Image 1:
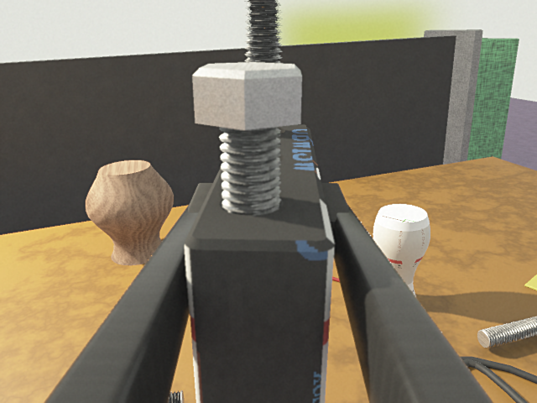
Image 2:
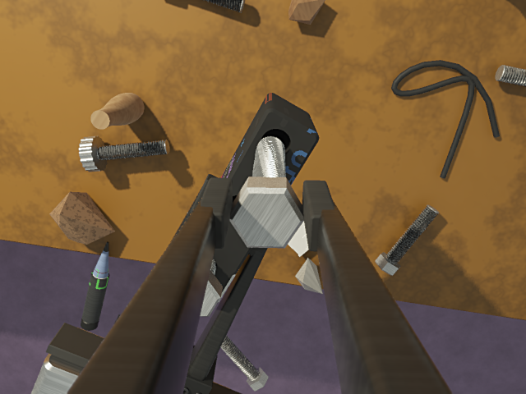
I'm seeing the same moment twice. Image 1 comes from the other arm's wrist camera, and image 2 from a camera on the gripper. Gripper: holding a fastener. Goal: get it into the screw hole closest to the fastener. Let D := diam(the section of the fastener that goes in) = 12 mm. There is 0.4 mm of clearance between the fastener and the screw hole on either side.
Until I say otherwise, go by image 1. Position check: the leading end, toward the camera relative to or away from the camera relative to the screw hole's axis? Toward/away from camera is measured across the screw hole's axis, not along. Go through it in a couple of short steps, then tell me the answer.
Image 1: leading end at (263, 124), screw hole at (266, 130)
Image 2: leading end at (270, 149), screw hole at (275, 143)
Let g be the gap along the axis, d the offset away from image 1's camera, and s the offset to the right in image 1
s ≈ -1.1 mm
In image 1 it looks 1.9 mm out along the axis: 0.98 g + 0.21 d = 1.9
In image 2 it looks 2.3 mm out along the axis: 0.24 g - 0.85 d + 0.47 s = 2.3
Solving: g = 2.5 mm, d = -2.6 mm
=> Toward
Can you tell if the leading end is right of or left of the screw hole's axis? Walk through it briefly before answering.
Leading end at (263, 124), screw hole at (266, 130)
Gap along the axis ≈ 2.5 mm
Pushed straight in, it lands at (263, 132)
Its miss has a component of 3.2 px left
Scale that way ≈ 2.93 px/mm
Offset = 3.2 / 2.93 = 1.1 mm
=> Left
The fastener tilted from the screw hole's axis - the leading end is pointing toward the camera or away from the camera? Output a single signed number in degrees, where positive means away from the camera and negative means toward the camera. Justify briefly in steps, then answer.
If it were straight, the fastener would be seen about 78° from end-on
It's seen about 76° from end-on
Its back end leans 78 - 76 = 2° toward the camera, so its leading end points away from the camera
=> 2
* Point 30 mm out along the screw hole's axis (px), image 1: (266, 37)
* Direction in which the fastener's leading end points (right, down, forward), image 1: [0.00, 0.92, 0.40]
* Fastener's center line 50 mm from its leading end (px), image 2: (267, 197)
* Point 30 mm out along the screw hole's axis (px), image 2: (276, 164)
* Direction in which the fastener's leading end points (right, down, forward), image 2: [0.03, -0.40, 0.92]
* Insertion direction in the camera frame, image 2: [0.02, -0.36, 0.93]
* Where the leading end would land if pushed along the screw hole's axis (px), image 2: (270, 148)
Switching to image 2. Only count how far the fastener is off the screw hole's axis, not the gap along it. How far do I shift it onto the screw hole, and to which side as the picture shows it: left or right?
2.1 mm to the right
